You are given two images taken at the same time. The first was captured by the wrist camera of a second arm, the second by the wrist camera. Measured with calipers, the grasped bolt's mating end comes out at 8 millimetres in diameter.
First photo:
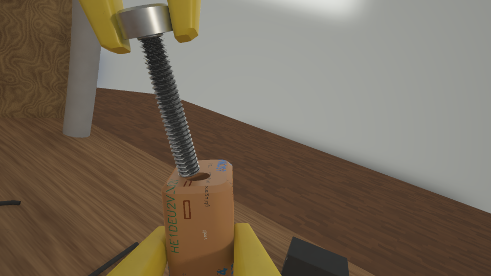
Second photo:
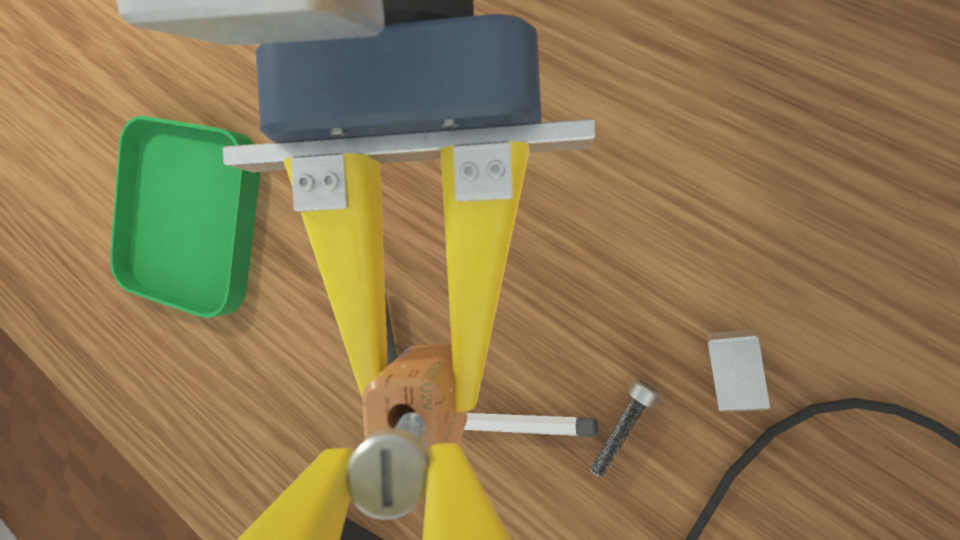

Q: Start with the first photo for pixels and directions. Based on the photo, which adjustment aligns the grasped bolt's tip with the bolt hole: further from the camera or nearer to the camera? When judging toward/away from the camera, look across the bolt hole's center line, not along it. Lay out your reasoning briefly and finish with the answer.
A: The first photo: tip at (189, 172), bolt hole at (197, 176)
The second photo: tip at (412, 426), bolt hole at (402, 418)
Let g be the gap along the axis, d the offset away from the first photo's camera, and s the offset to the right in the first photo
s ≈ -2.7 mm
In the first photo it looks 1.7 mm out along the axis: 0.94 g + 0.33 d = 1.7
In the second photo it looks 3.5 mm across the axis (right is positive): 0.74 d - 0.67 s = 3.5
Solving: g = 1.0 mm, d = 2.3 mm
So: Nearer
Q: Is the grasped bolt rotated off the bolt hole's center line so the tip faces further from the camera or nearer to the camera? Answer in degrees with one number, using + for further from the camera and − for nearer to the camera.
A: +9
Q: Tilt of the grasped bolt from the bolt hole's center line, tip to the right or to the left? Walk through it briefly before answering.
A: Tip at (189, 172)
50 mm back along its center line: (147, 26)
If it were straight, that would be at (180, 26)
The difference has a component of 31.0 px to the left
At about 3.33 px/mm, that's 31.0 / 3.33 = 9.3 mm
Its tail end leans asin(9.3 / 50) = 11° that way, so its tip points to the right
So: Right
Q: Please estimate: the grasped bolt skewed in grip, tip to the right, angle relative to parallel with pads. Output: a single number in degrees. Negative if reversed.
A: 0
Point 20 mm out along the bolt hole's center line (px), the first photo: (194, 121)
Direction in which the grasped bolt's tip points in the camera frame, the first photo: [0.17, 0.91, 0.38]
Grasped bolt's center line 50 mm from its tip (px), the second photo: (390, 471)
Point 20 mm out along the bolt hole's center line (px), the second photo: (382, 446)
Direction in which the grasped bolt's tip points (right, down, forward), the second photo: [-0.04, 0.11, 0.99]
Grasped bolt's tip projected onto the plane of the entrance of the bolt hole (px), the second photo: (413, 425)
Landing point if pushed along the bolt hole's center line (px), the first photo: (189, 175)
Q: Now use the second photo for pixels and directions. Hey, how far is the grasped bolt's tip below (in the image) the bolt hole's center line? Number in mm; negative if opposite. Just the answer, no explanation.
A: +1.7
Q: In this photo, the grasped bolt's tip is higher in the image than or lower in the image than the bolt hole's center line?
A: Lower
